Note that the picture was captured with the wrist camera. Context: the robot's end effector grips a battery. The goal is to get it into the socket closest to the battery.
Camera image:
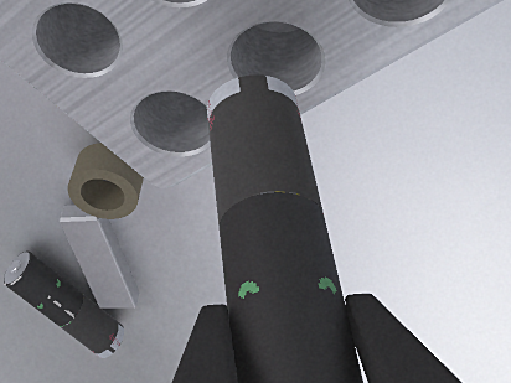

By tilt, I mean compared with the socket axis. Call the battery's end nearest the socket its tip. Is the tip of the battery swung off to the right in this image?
No.
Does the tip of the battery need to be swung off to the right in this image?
Yes.
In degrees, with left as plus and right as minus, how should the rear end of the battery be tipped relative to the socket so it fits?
+11°
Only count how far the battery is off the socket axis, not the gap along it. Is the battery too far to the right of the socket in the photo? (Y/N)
N
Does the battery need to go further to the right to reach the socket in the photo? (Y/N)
Y
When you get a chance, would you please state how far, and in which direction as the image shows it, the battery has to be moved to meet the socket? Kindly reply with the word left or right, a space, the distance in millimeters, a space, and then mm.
right 3 mm
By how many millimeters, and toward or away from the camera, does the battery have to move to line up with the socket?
1 mm toward the camera.
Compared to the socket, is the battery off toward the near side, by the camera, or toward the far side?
Toward the far side, 1 mm.
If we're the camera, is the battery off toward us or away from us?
away from us
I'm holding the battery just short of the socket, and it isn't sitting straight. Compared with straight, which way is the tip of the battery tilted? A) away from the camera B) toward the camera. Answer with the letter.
B
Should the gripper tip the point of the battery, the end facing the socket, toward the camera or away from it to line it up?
Away from it
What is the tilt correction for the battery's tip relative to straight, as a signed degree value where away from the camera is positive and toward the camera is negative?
+4°
